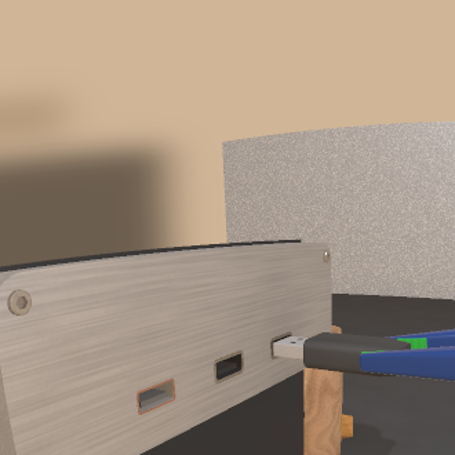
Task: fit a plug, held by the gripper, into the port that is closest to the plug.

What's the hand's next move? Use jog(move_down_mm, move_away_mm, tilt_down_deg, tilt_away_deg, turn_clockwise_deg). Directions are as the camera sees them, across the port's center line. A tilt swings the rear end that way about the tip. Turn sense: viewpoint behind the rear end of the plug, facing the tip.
jog(-0.3, 0.1, 0, 0, 0)
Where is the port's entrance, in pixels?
(281, 345)
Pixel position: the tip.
(281, 345)
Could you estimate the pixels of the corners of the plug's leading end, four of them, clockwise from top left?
(272, 342), (290, 336), (290, 348), (273, 356)
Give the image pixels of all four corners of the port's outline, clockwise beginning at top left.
(271, 341), (290, 334), (290, 348), (272, 356)
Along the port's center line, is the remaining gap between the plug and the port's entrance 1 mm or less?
Yes
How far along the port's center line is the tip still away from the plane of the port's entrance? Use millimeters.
0.1 mm
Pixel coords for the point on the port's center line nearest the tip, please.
(282, 345)
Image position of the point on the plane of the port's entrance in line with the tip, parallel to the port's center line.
(281, 345)
